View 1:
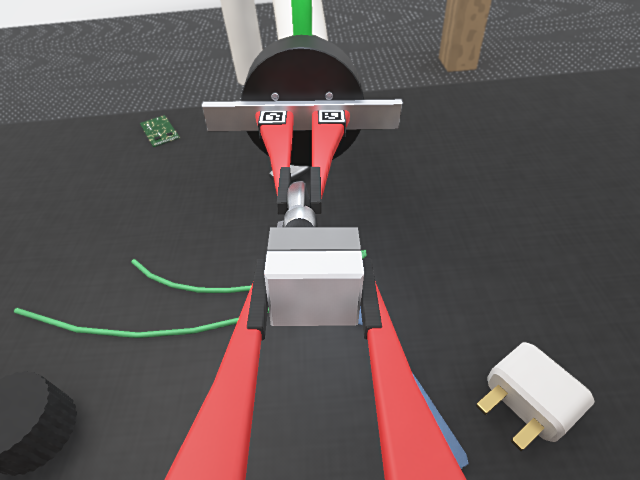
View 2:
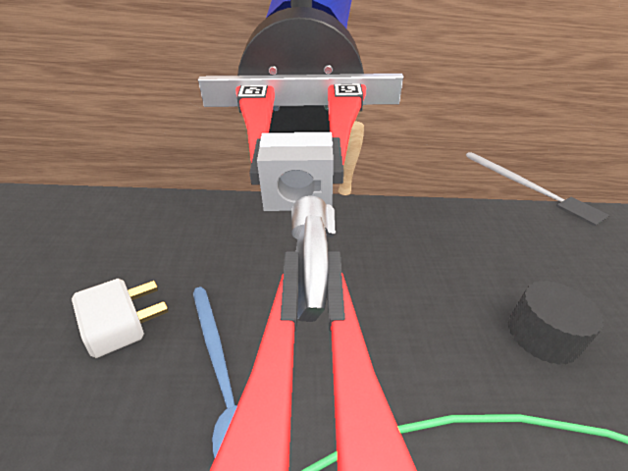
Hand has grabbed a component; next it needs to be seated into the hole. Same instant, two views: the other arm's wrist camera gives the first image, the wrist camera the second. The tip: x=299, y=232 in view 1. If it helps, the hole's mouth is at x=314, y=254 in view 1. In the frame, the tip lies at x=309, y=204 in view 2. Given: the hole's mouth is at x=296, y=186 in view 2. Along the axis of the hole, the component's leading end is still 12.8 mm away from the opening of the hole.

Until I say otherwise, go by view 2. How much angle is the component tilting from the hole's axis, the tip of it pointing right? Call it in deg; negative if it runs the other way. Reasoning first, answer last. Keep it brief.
Tip at x=309, y=204
30 mm back along its center line: x=310, y=271
If it were straight, that would be at x=309, y=257
The difference has a component of 1.8 px right
At about 2.73 px/mm, that's 1.8 / 2.73 = 0.7 mm
Its rear end leans asin(0.7 / 30) = 1° that way, so its tip points left
Final answer: -1
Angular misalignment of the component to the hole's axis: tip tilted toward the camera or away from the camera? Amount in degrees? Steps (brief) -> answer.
Tip at x=309, y=204
30 mm back along its center line: x=310, y=271
If it were straight, that would be at x=309, y=257
The difference has a component of 16.6 px away from the camera
At about 1.84 px/mm, that's 16.6 / 1.84 = 9.0 mm
Its rear end leans asin(9.0 / 30) = 17° that way, so its tip points toward the camera
Final answer: Toward, 17 degrees
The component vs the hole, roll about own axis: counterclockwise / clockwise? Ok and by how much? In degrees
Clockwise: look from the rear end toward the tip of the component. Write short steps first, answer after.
Across its tip, its midline runs from x=292, y=202 to x=327, y=206
Matched to the hole, that would run from x=292, y=205 to x=327, y=204
So it's rolled about 14° clockwise
Final answer: Clockwise, 14 degrees
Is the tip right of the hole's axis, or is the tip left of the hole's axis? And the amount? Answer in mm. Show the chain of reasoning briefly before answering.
Tip at x=309, y=204, hole at x=296, y=186
Gap along the axis ≈ 12.8 mm
Pushed straight in, it lands at x=309, y=186
Its miss has a component of 13.4 px right
Scale that way ≈ 2.28 px/mm
Offset = 13.4 / 2.28 = 5.9 mm
Final answer: Right, 5.9 mm
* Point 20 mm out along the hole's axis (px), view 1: x=314, y=221
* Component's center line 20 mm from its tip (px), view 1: x=300, y=215
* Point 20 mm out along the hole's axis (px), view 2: x=295, y=216
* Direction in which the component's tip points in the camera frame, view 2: [-0.01, -0.87, 0.49]
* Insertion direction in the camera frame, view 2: [0.00, -0.69, 0.73]
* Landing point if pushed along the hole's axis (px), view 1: x=298, y=254
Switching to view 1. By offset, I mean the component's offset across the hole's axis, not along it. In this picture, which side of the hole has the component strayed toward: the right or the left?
It has strayed toward the left.
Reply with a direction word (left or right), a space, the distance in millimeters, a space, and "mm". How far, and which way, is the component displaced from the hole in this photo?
left 5.9 mm
